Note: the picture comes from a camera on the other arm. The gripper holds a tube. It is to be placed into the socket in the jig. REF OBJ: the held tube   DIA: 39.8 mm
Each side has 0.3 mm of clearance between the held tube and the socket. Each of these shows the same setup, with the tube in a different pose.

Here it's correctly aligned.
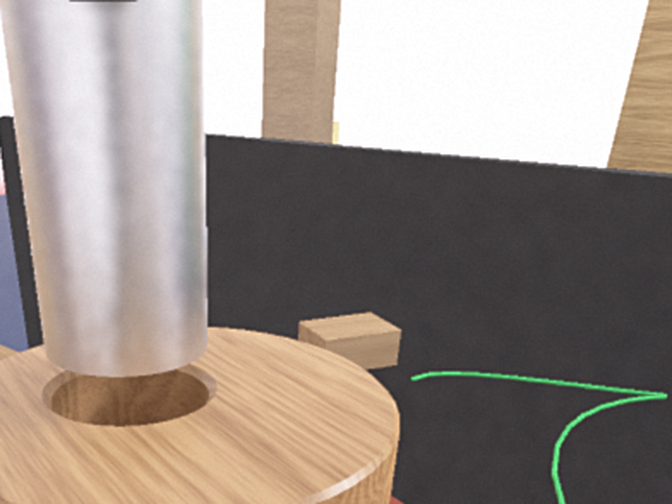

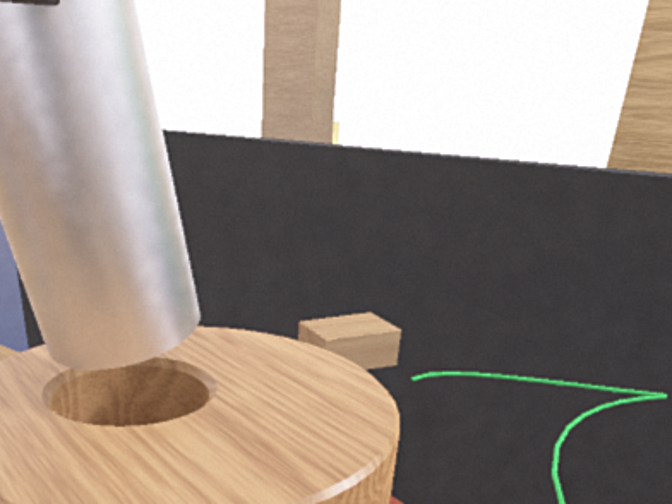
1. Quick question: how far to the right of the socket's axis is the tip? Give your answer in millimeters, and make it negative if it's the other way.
-0.6

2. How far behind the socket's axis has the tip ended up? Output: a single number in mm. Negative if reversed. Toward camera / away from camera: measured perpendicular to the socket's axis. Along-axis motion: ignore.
8.0

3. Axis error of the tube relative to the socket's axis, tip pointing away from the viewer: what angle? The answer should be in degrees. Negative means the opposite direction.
6

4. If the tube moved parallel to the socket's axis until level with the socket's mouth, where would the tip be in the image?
(127, 376)

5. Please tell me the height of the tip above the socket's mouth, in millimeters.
12.8

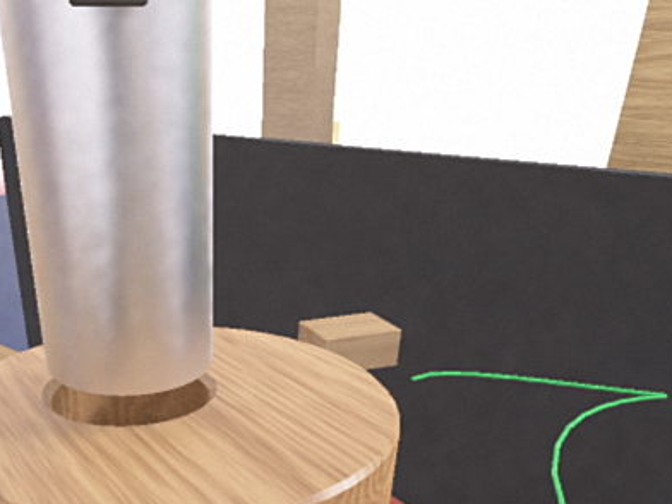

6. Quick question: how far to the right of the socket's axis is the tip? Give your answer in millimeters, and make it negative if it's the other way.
0.5

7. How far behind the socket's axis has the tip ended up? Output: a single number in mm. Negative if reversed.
-5.8

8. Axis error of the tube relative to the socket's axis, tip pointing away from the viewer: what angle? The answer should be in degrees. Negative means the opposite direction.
3

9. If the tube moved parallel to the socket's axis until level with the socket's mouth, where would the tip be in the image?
(132, 397)

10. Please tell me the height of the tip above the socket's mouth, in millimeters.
10.2

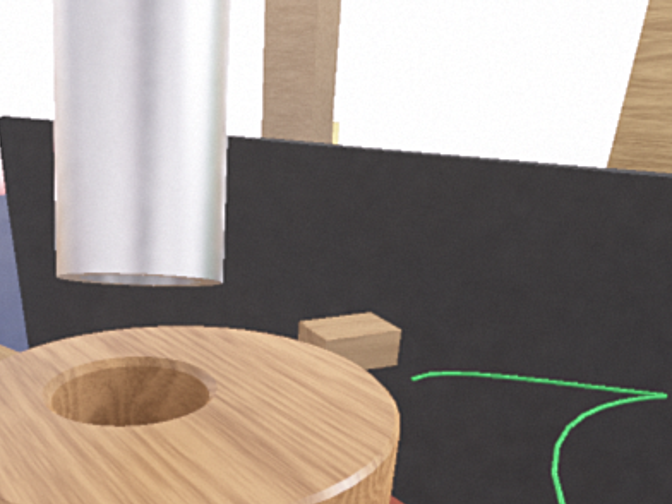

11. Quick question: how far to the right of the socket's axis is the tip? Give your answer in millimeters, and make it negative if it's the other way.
4.3

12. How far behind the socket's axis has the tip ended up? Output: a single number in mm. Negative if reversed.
4.6

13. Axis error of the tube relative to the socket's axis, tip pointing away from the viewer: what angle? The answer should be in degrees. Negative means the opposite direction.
-19

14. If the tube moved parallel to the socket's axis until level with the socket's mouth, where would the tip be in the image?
(146, 380)

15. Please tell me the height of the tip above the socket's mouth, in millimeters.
25.9

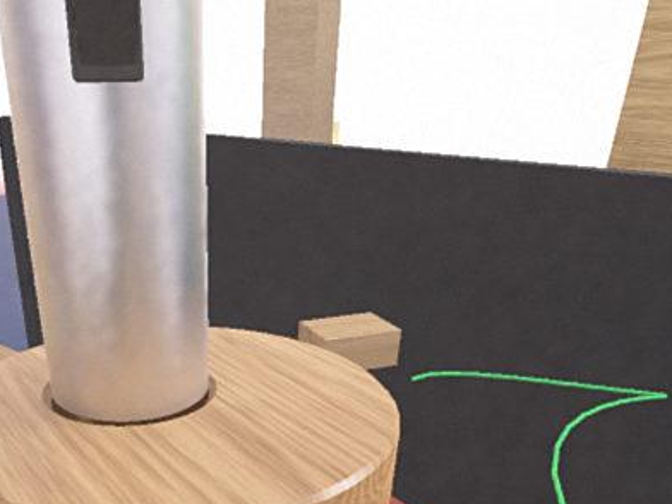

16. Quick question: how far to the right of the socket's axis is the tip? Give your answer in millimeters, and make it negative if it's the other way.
0.2

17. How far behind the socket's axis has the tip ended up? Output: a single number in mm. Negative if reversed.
0.0

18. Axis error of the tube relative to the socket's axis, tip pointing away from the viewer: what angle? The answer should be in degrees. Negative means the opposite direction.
3

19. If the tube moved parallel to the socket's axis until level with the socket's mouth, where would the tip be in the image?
(130, 388)

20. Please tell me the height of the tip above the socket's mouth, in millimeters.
1.0

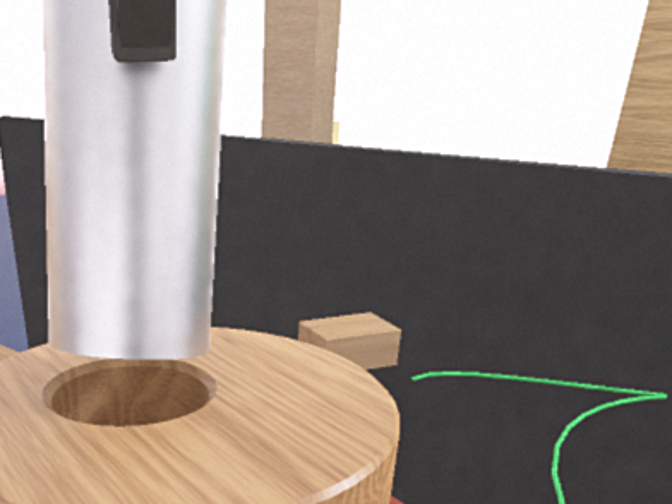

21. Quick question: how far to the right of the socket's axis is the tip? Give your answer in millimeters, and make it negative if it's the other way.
0.7

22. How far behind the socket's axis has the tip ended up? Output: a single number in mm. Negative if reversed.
2.6

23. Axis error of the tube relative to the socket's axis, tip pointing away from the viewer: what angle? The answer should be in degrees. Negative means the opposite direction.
-12

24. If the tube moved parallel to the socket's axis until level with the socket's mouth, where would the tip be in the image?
(132, 383)

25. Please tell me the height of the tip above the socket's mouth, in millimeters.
10.0

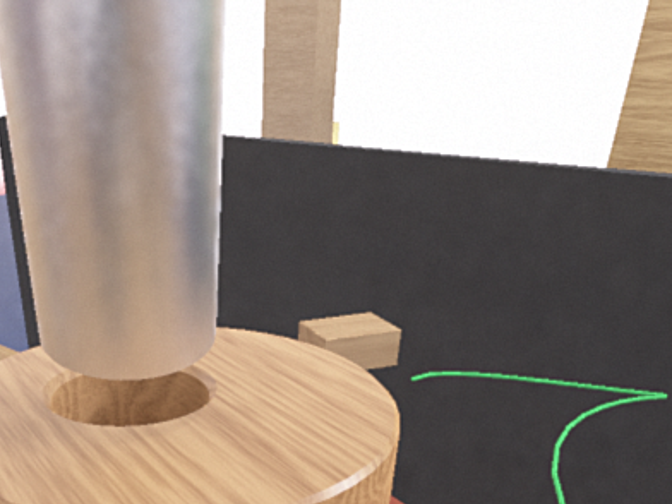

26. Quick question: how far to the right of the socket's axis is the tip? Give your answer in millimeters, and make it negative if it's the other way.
0.6

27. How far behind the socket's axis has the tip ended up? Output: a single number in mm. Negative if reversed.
-12.0

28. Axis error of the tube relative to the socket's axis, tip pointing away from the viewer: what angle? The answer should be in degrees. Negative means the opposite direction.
11

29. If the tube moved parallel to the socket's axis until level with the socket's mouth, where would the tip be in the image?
(134, 407)

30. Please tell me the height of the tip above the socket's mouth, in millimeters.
18.9

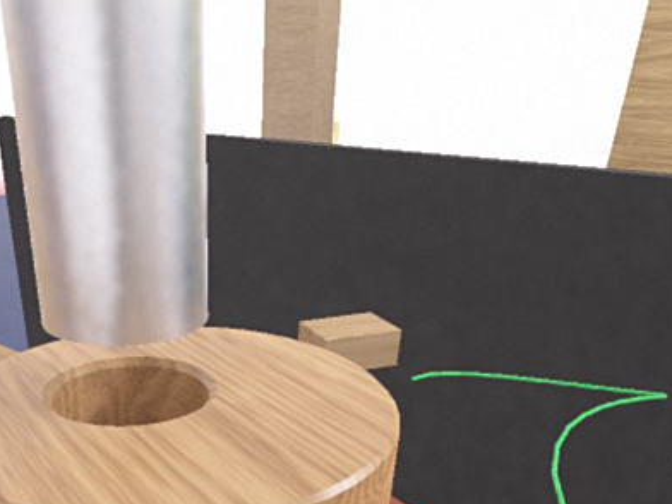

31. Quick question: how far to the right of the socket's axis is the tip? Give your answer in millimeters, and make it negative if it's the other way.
0.2

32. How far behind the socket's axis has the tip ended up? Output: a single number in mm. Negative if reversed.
0.2

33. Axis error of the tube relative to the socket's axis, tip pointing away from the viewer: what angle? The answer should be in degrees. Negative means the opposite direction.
0

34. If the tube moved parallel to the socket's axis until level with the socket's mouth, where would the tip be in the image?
(130, 387)

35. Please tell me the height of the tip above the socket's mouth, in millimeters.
18.2
